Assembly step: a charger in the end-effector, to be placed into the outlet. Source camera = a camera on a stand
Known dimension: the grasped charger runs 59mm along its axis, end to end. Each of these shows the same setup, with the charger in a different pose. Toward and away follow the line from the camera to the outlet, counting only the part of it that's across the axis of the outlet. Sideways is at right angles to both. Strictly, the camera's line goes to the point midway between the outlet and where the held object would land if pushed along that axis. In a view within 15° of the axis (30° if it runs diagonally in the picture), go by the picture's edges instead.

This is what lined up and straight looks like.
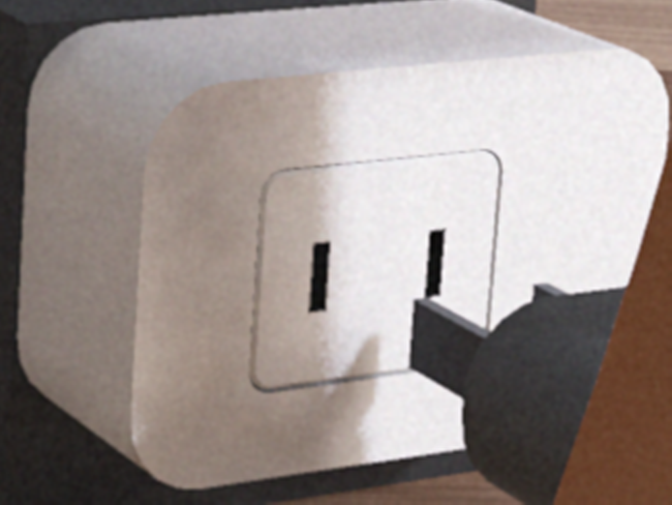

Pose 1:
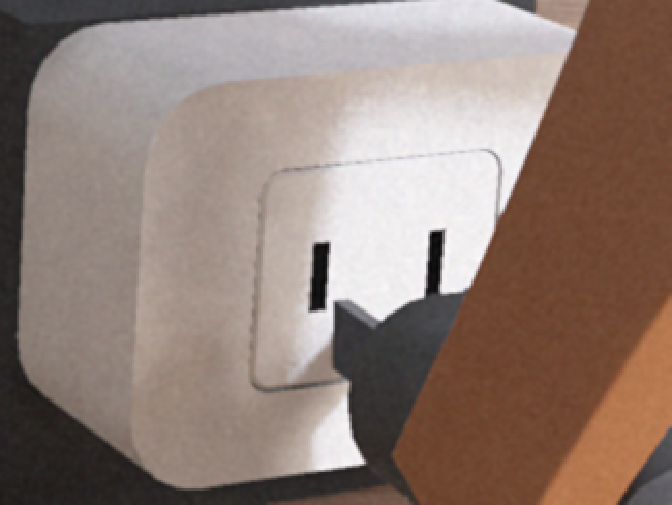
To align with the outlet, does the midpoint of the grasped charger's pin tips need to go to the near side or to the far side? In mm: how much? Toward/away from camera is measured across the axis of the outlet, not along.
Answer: Far side, 3 mm
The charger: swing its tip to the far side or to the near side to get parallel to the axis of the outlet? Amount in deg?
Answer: Near side, 7.9°
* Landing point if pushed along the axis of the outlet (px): (337,288)

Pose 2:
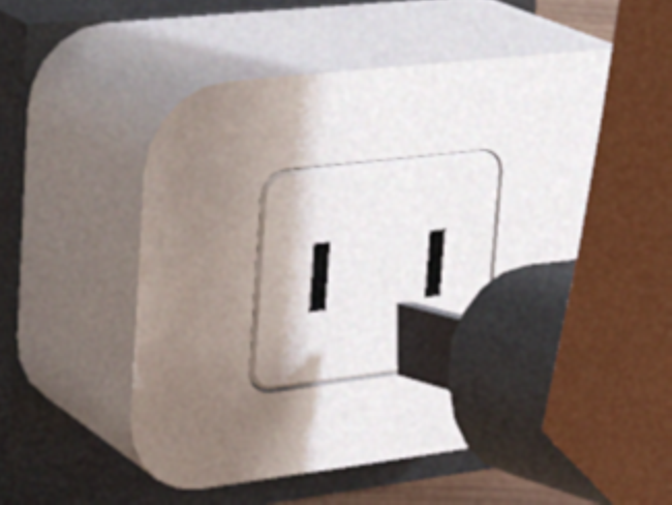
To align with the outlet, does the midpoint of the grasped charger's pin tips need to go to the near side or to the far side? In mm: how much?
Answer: Far side, 5 mm
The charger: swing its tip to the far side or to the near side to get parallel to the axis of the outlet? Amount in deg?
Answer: Near side, 4.8°
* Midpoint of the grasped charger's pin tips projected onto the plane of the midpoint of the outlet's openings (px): (337,261)

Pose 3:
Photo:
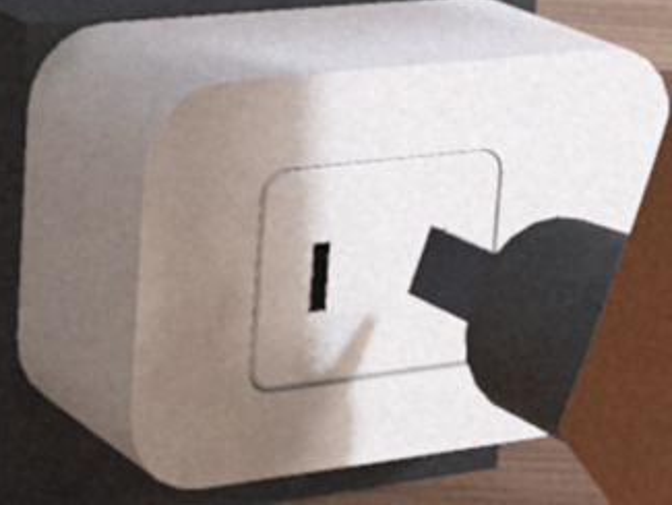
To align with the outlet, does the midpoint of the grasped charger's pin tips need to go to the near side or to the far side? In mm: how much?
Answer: Far side, 3 mm
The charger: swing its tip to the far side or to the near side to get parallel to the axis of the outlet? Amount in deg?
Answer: Near side, 1.7°
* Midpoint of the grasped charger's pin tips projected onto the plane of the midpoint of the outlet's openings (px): (375,222)

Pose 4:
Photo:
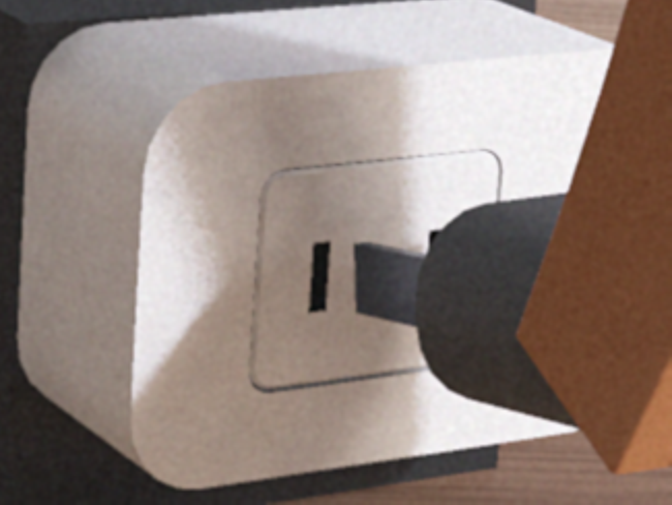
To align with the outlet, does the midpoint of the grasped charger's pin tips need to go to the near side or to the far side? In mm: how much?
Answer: Far side, 1 mm
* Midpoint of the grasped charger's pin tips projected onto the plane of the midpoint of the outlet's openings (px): (378,249)
